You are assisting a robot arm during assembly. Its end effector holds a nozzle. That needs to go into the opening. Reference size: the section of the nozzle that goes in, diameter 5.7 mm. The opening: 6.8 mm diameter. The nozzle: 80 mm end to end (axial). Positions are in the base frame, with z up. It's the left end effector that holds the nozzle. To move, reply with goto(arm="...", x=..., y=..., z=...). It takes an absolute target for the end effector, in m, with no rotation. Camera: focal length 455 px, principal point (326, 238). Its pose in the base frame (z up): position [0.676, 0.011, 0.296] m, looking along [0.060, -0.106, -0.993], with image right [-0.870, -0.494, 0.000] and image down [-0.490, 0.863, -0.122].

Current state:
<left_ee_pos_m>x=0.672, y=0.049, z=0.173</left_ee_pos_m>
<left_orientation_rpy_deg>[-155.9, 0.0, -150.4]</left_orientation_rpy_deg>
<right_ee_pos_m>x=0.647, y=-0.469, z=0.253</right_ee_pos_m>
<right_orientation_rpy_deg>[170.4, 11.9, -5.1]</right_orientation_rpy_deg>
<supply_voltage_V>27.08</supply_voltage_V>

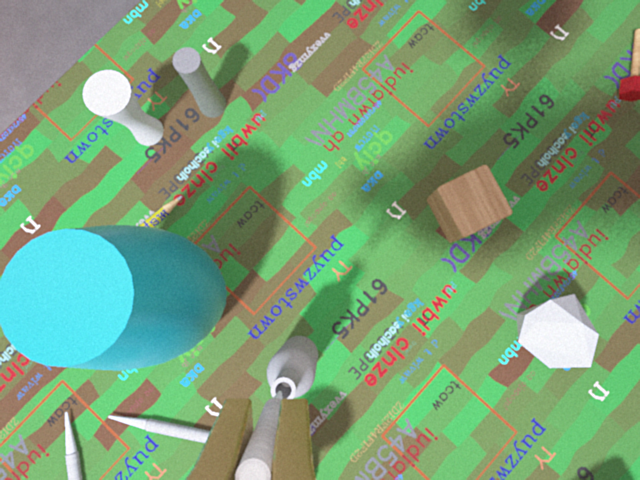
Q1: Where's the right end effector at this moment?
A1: x=0.647, y=-0.469, z=0.253
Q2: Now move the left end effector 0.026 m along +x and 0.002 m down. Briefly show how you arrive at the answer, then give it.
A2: Now at x=0.672, y=0.049, z=0.173
Move by x=0.026, y=0.000, z=-0.002
x: 0.672 + 0.026 = 0.698
y: 0.049 + 0.000 = 0.049
z: 0.173 - 0.002 = 0.171
Final answer: goto(arm="left", x=0.698, y=0.049, z=0.171)
